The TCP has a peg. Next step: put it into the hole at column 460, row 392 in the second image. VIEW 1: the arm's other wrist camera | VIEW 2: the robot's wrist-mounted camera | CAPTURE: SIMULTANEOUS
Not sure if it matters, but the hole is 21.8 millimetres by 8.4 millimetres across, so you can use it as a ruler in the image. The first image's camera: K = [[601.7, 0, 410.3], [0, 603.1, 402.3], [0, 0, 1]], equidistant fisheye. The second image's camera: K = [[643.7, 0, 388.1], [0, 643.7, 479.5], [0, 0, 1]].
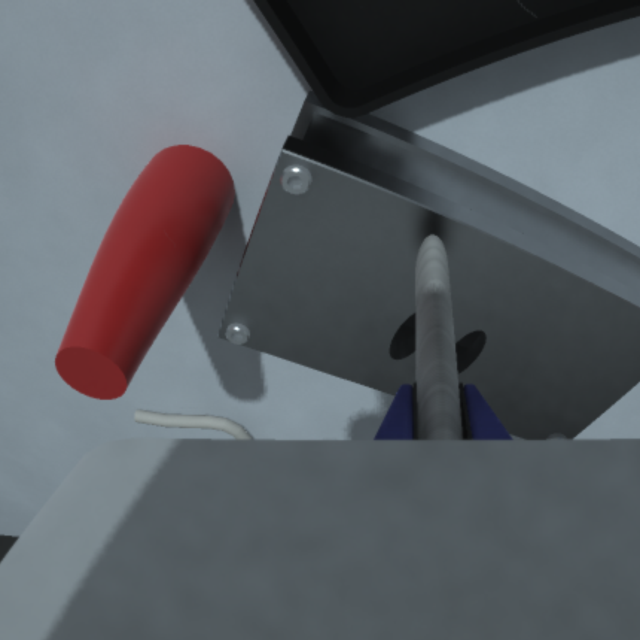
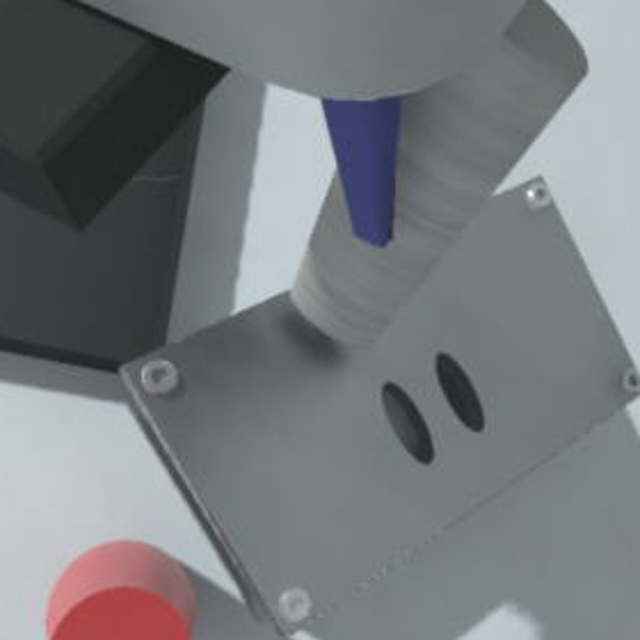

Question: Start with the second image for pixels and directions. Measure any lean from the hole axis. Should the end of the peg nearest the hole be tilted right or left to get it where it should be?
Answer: left

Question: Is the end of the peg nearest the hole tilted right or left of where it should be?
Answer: right

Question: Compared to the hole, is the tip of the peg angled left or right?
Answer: Right.

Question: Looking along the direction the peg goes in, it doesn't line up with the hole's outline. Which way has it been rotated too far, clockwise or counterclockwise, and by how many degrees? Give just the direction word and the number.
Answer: counterclockwise 26

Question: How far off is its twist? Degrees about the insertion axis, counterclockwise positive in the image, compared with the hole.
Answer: +26

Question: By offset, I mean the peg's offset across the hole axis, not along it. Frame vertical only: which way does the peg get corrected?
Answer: Toward the bottom

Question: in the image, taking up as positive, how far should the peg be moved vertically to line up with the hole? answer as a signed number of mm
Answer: -11.4 mm

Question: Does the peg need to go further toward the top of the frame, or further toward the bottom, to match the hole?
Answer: Further toward the bottom

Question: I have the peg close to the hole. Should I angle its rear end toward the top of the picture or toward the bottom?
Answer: Bottom

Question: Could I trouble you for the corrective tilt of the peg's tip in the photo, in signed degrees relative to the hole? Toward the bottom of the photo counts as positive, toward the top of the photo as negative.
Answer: -5°

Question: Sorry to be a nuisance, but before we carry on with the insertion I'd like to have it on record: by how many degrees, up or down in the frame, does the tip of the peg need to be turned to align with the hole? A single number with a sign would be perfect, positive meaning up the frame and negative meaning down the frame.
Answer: +5°

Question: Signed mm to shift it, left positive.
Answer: -35.1 mm

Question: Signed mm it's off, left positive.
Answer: 35.1 mm

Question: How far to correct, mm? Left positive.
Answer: -35.1 mm
